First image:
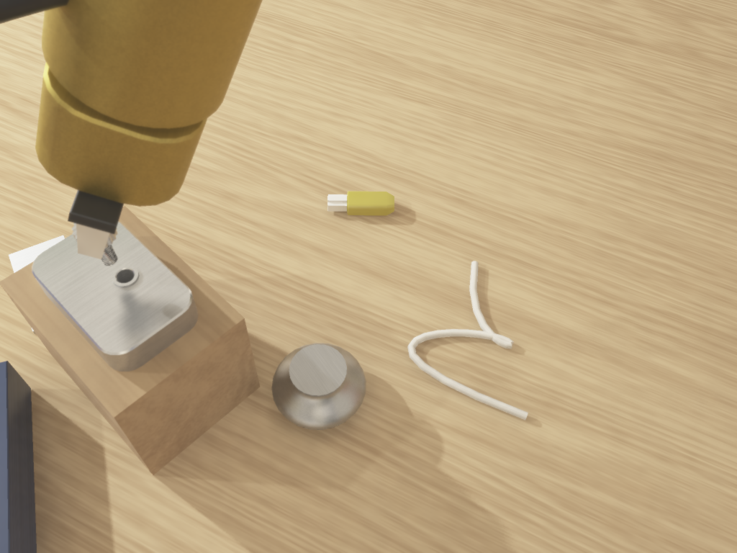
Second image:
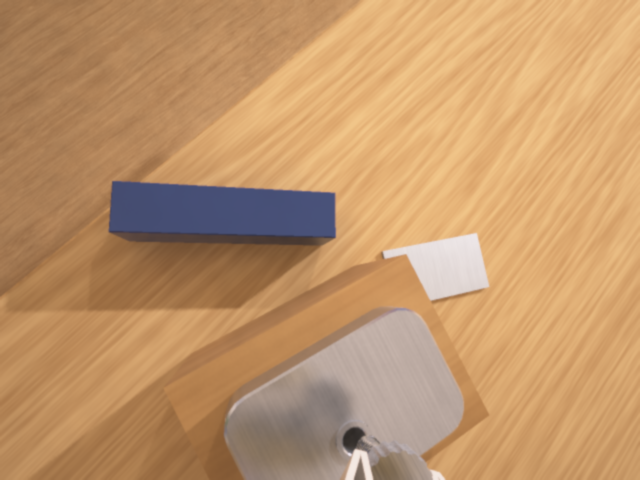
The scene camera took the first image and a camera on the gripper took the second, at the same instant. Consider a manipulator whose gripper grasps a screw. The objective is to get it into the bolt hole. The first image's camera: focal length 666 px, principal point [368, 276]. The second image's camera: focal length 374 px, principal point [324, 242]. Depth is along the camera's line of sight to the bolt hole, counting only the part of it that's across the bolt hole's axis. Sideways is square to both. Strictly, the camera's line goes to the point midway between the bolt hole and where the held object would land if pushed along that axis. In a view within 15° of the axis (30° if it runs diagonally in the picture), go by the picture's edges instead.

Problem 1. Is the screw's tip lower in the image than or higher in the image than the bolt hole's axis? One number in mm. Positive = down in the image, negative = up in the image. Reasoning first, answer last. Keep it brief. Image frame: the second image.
Tip at [367, 447], bolt hole at [355, 441]
Gap along the axis ≈ 14.9 mm
Pushed straight in, it lands at [354, 430]
Its miss has a component of 10.3 px up in the image
Scale that way ≈ 2.91 px/mm
Offset = 10.3 / 2.91 = 3.5 mm
Final answer: -3.5

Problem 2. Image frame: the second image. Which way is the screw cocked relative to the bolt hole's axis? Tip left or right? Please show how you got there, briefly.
Tip at [367, 447]
20 mm back along its center line: [388, 476]
If it were straight, that would be at [391, 477]
The difference has a component of 2.9 px left
At about 3.45 px/mm, that's 2.9 / 3.45 = 0.8 mm
Its back end leans asin(0.8 / 20) = 2° that way, so its tip points right
Final answer: right
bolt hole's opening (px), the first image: [125, 275]
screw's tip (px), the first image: [110, 260]
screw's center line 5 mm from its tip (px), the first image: [107, 254]
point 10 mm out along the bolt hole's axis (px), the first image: [119, 264]
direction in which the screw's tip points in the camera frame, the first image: [-0.03, 0.55, 0.83]
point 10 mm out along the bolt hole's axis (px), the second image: [363, 452]
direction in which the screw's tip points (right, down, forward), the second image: [-0.17, 0.14, 0.97]
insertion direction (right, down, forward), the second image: [-0.22, 0.13, 0.97]
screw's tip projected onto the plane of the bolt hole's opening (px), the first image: [118, 277]
